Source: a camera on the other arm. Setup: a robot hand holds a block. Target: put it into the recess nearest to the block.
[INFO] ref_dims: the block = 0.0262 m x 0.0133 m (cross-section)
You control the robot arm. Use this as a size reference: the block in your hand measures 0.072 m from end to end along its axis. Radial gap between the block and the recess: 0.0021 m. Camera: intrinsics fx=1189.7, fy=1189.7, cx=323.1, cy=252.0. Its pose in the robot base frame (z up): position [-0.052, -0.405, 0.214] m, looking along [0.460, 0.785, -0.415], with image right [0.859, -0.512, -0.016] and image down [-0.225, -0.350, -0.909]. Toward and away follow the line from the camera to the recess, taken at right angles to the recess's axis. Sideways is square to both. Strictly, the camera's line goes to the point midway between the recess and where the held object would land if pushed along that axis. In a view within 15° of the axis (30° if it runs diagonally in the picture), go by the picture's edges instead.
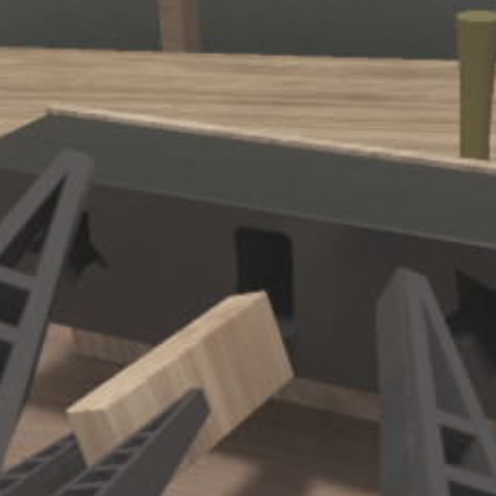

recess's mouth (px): (263, 281)
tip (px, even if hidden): (261, 336)
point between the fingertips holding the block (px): (170, 403)
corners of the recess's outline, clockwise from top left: (233, 226), (290, 236), (293, 335), (238, 324)
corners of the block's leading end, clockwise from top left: (231, 298), (265, 293), (292, 375), (258, 378)
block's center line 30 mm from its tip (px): (203, 382)
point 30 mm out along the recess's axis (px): (210, 329)
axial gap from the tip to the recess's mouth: 0.3 cm
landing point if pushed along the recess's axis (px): (265, 332)
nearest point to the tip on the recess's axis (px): (259, 285)

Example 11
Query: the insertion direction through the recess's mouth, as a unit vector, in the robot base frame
[0.82, 0.57, 0.00]

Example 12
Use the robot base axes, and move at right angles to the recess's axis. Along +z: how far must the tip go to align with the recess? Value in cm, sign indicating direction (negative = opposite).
+1.6

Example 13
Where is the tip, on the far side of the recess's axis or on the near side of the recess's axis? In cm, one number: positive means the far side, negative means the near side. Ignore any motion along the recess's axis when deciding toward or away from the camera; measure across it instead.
+1.2

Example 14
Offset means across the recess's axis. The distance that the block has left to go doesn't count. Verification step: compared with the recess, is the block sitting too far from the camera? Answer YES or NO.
YES

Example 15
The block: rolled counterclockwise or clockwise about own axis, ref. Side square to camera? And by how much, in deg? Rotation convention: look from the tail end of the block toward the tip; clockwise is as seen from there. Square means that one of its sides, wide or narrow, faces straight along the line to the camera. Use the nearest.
clockwise, 24°

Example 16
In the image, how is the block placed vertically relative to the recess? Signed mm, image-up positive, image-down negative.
-11 mm

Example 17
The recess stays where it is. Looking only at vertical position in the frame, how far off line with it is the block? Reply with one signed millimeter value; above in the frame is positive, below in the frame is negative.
-11 mm

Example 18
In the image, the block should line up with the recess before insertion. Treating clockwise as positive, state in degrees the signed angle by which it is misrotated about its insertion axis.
-20°

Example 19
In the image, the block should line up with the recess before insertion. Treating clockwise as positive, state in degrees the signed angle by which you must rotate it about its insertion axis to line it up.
+20°

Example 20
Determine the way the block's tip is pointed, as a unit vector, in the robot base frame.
[0.85, 0.52, -0.04]

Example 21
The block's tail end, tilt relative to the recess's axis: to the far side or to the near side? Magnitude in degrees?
far side, 1°

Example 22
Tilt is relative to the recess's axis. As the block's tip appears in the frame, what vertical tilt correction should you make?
Tip tilted up
